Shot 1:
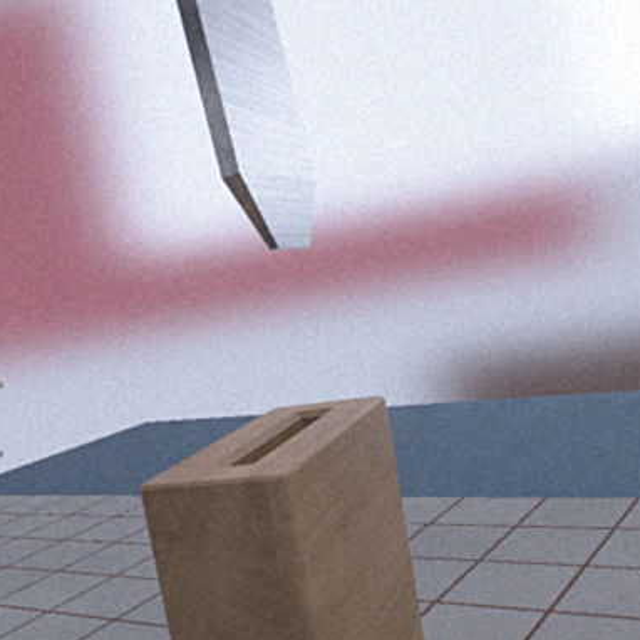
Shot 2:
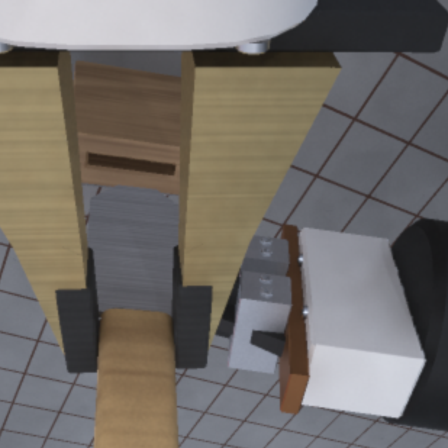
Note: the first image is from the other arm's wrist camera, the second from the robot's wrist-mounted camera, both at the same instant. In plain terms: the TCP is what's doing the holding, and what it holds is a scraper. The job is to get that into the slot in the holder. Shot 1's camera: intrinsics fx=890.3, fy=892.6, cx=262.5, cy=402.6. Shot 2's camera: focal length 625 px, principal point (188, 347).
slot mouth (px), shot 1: (277, 434)
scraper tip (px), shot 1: (290, 248)
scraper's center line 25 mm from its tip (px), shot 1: (237, 36)
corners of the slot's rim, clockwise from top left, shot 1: (215, 465), (300, 412), (328, 408), (249, 462)
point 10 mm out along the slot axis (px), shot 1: (263, 355)
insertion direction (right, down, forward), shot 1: [0.18, 0.97, 0.14]
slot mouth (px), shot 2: (132, 166)
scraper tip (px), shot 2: (137, 188)
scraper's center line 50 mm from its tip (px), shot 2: (136, 318)
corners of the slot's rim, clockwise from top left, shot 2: (88, 154), (176, 166), (174, 177), (87, 166)
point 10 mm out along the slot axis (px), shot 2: (133, 183)
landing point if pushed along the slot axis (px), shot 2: (135, 149)
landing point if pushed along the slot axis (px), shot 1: (322, 429)
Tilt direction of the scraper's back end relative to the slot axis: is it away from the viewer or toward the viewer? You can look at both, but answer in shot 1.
away
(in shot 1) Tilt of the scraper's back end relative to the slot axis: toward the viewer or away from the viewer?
away
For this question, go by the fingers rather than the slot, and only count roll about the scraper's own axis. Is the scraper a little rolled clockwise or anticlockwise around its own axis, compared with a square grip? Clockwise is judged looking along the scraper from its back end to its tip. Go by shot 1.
clockwise
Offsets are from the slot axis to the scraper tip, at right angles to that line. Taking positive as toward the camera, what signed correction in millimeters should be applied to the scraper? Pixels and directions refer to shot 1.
-2.3 mm
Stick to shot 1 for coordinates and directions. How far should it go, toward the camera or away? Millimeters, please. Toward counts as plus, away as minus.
-2.3 mm
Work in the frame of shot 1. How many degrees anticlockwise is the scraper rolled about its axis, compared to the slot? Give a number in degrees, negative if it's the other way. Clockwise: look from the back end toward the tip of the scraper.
1.2
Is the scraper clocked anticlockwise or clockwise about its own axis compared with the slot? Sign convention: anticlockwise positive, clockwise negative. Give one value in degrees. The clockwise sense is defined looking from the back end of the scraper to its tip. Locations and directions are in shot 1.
1.2
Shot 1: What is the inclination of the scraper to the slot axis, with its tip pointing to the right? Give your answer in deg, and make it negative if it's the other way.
4.2
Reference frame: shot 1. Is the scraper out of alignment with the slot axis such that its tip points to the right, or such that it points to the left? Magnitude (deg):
right, 4.2°
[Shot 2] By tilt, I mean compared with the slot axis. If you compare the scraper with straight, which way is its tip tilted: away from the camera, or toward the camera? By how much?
Toward the camera, 4.6 degrees
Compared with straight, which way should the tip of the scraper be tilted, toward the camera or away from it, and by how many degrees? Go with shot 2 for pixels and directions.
Away from the camera, 4.6°
